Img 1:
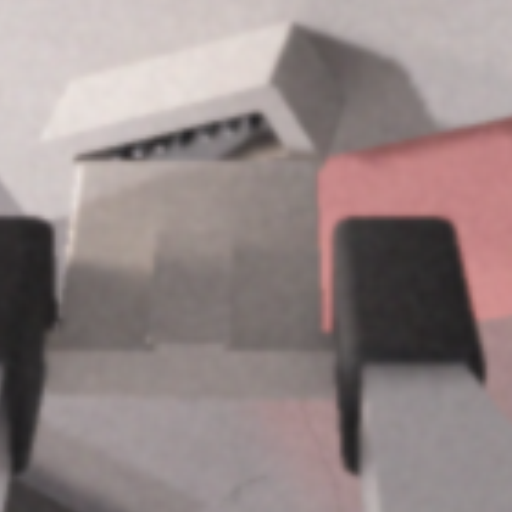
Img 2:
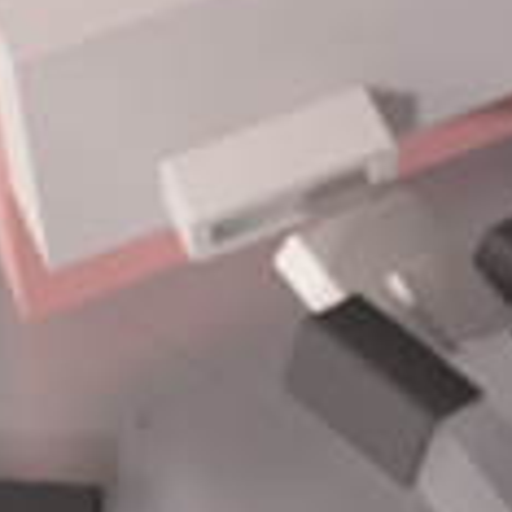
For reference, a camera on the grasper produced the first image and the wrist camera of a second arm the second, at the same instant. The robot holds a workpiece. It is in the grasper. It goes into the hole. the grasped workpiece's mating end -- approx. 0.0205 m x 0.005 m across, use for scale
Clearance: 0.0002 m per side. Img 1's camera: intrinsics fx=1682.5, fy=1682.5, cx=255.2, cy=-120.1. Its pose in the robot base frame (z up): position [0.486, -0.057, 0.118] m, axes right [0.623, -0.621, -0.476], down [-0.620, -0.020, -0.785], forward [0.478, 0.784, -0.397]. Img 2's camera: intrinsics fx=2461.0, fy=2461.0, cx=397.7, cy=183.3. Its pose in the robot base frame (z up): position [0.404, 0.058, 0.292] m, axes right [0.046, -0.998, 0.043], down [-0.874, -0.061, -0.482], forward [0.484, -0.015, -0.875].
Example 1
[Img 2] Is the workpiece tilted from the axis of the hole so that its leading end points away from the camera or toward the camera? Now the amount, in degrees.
toward, 9 deg
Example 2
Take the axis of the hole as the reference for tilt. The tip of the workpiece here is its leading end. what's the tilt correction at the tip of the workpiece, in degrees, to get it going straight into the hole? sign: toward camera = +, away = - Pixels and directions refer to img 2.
-9°
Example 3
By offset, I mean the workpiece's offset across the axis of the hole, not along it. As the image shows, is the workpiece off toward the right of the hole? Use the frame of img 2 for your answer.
Yes
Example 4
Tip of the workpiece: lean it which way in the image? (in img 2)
Right
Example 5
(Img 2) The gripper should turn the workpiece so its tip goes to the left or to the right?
So the tip goes to the right.
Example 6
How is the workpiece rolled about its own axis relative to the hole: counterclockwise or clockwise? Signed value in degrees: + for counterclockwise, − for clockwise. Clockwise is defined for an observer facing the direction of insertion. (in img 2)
-29
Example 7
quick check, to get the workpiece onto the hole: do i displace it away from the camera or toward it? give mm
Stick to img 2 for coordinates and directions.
toward the camera, 1 mm
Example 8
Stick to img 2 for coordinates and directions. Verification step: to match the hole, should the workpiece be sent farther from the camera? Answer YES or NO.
NO
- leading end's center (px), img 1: (198, 180)
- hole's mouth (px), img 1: (177, 155)
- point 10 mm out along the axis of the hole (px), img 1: (142, 236)
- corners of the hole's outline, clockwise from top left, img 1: (70, 156), (261, 109), (290, 154), (100, 197)
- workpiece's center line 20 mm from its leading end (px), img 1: (191, 363)
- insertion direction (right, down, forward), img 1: [0.26, -0.56, 0.79]
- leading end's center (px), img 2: (341, 222)
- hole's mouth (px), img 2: (295, 203)
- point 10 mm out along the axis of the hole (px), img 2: (330, 274)
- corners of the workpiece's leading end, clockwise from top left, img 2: (291, 235), (406, 184), (387, 210), (272, 261)
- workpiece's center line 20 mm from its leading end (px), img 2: (450, 353)
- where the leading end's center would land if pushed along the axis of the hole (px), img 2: (325, 191)
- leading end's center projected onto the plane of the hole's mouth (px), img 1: (212, 146)
